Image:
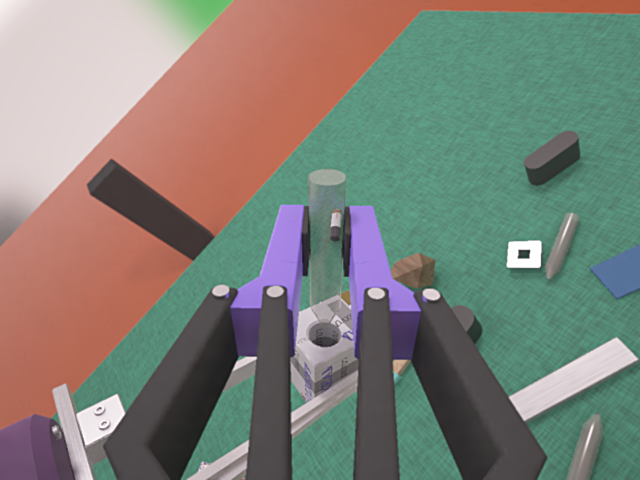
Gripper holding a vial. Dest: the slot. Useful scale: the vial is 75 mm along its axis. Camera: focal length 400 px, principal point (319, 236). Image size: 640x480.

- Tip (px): (325, 324)
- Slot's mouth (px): (324, 332)
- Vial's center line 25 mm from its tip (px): (325, 283)
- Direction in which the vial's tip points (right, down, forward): [0.00, 0.83, 0.55]
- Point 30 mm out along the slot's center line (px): (325, 283)
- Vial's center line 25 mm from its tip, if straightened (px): (325, 283)
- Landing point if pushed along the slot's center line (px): (324, 332)
